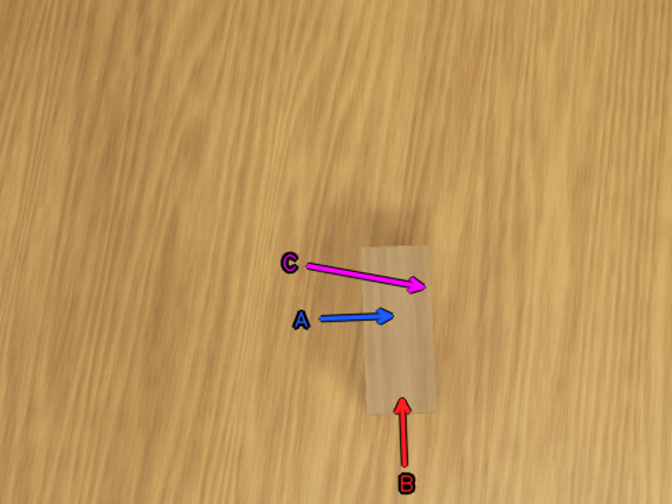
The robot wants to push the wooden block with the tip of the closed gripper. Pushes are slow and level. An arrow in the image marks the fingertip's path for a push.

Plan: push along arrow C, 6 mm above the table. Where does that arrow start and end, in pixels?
From (308, 265) to (421, 286)

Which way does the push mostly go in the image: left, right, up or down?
right

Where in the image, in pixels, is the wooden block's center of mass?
(398, 333)

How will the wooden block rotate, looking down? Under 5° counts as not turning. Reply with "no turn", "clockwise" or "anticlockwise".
clockwise
